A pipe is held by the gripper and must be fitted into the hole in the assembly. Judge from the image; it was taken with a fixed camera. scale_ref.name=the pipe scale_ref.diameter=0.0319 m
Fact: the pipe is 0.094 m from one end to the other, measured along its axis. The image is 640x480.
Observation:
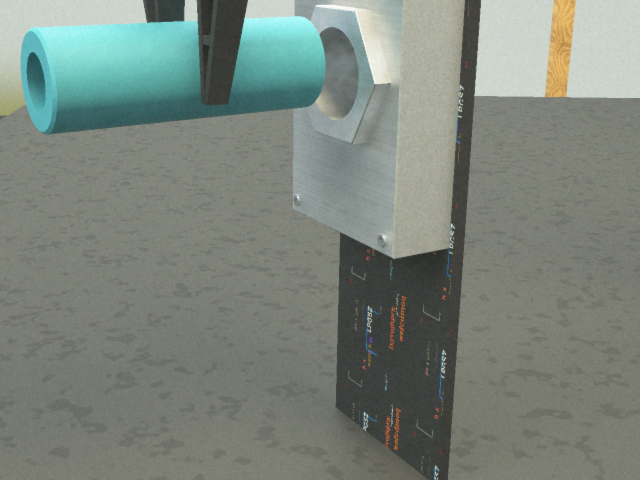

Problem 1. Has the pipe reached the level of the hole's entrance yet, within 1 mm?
No
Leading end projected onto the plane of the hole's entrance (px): (327, 60)

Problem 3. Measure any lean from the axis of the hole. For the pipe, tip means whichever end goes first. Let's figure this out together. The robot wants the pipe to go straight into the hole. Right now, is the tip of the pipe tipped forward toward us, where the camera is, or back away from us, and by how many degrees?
Back away from us, 2 degrees.

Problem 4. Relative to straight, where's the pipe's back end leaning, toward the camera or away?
It's leaning toward the camera.
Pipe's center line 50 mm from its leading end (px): (171, 71)

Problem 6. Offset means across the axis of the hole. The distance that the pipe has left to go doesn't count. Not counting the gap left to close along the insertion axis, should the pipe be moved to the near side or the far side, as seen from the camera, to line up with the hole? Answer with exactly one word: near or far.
near

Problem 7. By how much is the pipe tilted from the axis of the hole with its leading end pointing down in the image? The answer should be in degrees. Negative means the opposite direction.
-1
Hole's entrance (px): (333, 74)
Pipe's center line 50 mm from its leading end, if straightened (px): (168, 70)
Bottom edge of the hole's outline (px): (335, 120)
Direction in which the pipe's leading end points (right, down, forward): [0.83, -0.17, 0.53]
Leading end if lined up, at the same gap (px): (306, 75)
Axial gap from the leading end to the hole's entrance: 11.3 mm

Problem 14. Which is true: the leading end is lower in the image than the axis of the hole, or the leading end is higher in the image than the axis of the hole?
Higher
